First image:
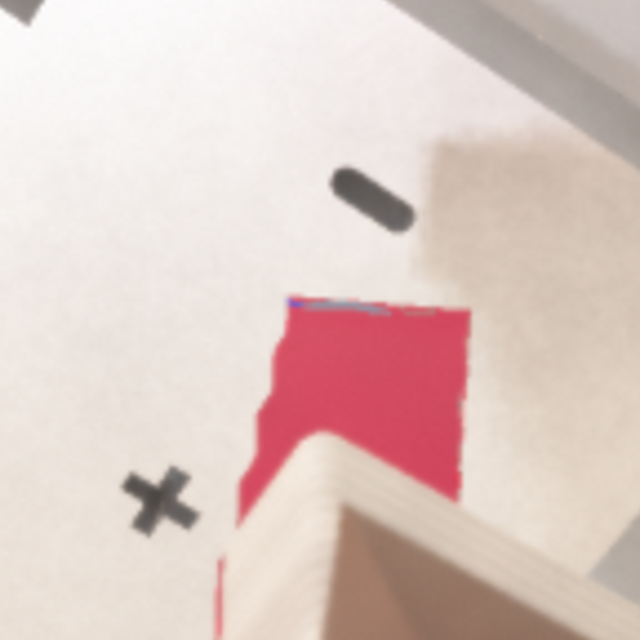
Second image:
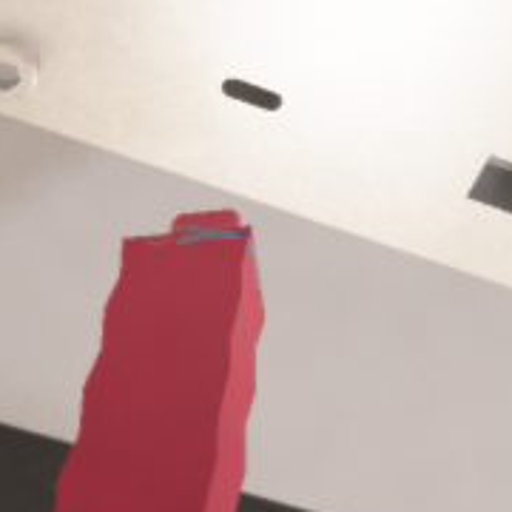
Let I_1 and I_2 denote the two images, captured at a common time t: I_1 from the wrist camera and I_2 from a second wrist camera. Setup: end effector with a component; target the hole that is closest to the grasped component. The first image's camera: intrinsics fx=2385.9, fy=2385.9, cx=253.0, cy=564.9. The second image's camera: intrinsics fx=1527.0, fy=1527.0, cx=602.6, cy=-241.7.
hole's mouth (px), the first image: (372, 200)
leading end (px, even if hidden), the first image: (381, 332)
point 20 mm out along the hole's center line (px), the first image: (351, 309)
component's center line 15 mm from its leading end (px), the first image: (365, 436)
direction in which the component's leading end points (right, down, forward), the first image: [0.11, -0.46, 0.88]
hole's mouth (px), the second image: (252, 94)
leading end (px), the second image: (206, 219)
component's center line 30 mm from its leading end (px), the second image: (153, 496)
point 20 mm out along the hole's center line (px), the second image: (230, 222)
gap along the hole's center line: 21 mm
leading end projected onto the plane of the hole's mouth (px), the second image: (231, 87)
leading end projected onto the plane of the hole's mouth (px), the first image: (399, 217)
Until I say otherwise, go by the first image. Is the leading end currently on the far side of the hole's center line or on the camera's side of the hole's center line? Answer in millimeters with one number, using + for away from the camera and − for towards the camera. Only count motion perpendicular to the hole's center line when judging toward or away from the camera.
1
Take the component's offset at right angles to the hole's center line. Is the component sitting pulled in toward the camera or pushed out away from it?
Pushed out away from the camera, 1 mm.
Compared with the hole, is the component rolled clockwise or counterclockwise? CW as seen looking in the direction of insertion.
counterclockwise
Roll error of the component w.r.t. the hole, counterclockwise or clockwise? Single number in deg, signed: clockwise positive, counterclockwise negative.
-30
